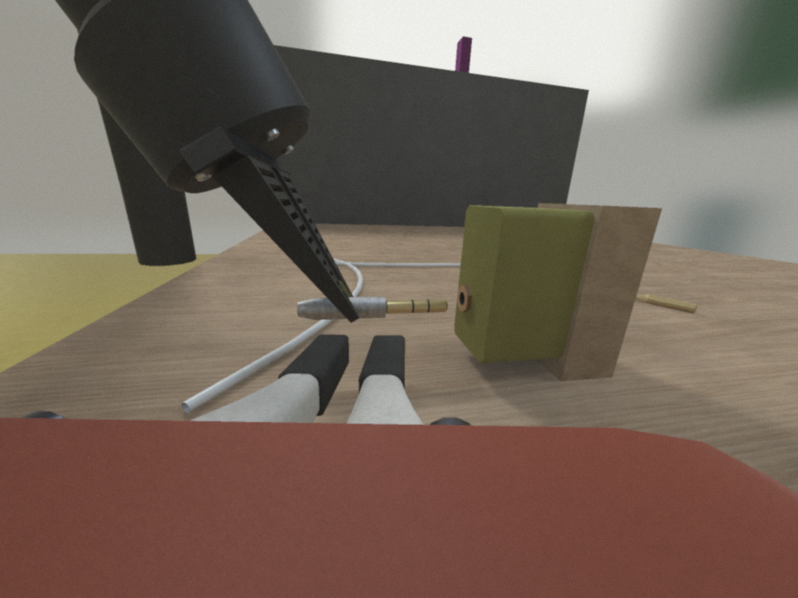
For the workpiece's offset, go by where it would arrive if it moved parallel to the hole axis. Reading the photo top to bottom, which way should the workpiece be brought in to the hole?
Toward the top
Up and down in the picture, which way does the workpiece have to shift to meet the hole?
Up
